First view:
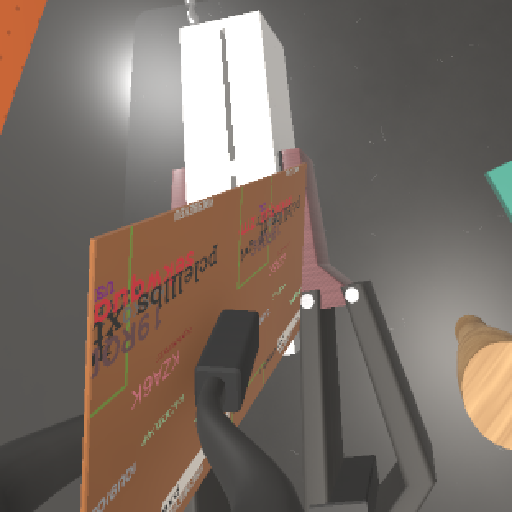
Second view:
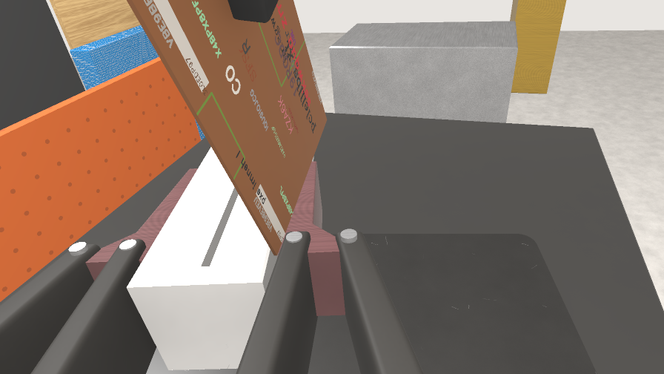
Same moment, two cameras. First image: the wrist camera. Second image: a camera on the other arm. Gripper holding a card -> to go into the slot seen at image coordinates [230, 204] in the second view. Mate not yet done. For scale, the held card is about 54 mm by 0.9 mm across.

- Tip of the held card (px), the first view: [302, 246]
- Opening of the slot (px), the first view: [239, 253]
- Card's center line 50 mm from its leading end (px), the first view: [226, 319]
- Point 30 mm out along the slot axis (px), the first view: [198, 258]
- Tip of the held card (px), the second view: [304, 178]
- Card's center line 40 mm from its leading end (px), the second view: [259, 60]
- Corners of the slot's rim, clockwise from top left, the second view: [245, 161], [251, 160], [209, 266], [200, 266]
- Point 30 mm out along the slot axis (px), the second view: [206, 115]
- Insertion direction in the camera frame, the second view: [0.09, 0.84, 0.54]
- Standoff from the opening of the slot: 8.3 mm
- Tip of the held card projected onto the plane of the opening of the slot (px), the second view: [307, 201]
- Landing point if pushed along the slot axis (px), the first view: [307, 245]
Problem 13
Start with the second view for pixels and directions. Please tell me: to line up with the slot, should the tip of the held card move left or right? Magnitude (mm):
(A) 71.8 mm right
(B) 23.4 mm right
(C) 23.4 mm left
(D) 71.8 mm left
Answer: C
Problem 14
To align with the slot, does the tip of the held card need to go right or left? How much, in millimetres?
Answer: Left, 23.4 mm
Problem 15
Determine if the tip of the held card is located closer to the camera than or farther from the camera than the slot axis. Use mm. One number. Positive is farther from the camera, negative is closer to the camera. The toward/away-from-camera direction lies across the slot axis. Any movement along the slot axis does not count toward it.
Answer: -7.5
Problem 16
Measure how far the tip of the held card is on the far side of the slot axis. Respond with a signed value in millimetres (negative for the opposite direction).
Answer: -7.5
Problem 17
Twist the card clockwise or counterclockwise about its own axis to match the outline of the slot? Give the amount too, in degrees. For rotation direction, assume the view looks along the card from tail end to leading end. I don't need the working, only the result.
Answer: Counterclockwise, 14°
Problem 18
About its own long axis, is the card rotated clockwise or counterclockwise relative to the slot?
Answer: Clockwise
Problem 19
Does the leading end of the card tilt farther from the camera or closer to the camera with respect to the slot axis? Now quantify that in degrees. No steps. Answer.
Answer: Farther, 12°
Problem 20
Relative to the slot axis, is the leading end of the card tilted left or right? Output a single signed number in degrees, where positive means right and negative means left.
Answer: 10
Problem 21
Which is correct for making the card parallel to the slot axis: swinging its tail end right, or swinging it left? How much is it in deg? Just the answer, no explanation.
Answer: Right, 10°
